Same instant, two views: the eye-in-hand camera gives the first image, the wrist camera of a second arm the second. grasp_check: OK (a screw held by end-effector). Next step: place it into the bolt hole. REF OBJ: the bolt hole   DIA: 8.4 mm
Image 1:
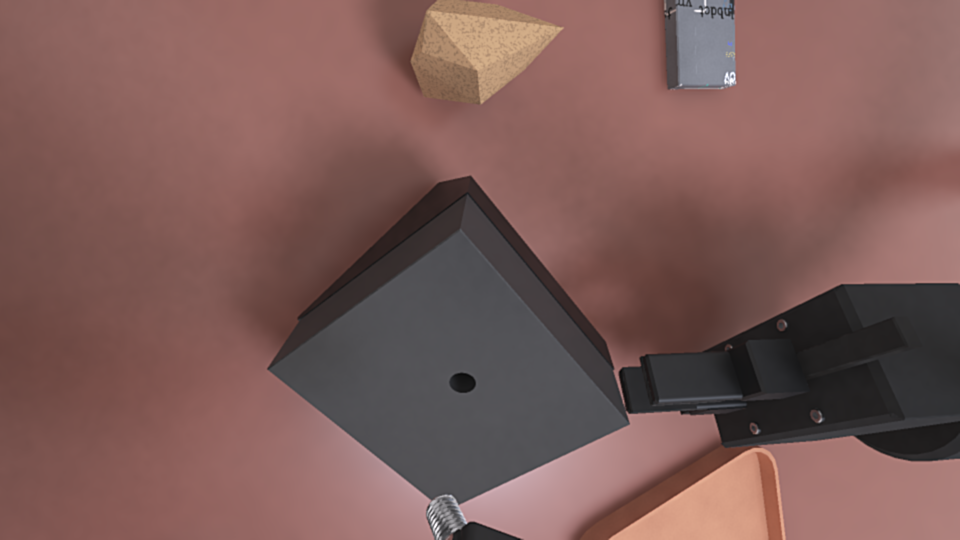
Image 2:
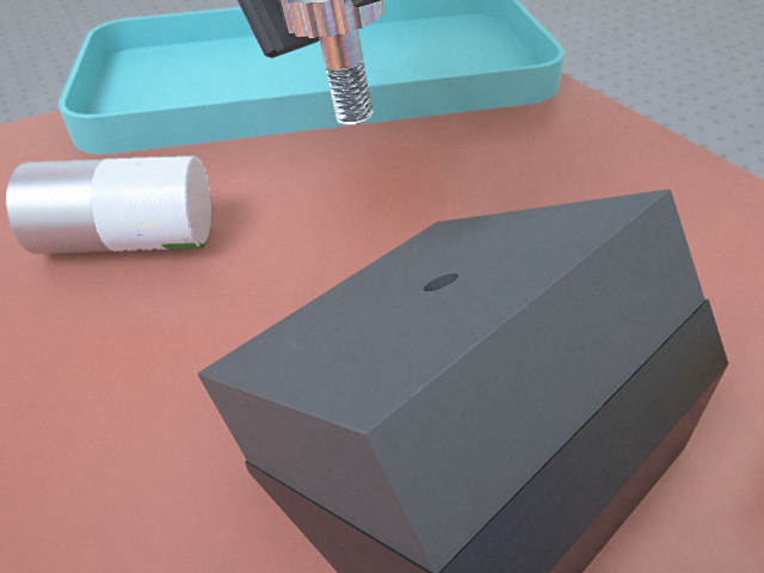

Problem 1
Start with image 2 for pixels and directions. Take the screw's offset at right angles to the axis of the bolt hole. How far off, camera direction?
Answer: 2.2 mm too far from the camera.

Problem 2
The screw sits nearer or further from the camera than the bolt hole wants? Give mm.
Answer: Further, 2.2 mm.

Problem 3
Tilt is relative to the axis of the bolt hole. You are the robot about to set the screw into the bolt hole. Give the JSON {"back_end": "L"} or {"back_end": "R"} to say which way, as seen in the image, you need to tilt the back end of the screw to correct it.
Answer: {"back_end": "L"}

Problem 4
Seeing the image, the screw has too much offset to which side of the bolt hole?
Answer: The left

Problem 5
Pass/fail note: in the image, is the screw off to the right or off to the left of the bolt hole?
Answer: Off to the left

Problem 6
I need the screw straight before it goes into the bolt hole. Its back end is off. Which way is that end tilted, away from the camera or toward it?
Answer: Toward the camera.

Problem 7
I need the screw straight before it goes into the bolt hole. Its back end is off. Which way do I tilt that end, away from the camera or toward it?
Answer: Away from the camera.

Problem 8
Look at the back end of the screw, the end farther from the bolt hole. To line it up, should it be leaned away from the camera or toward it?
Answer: Away
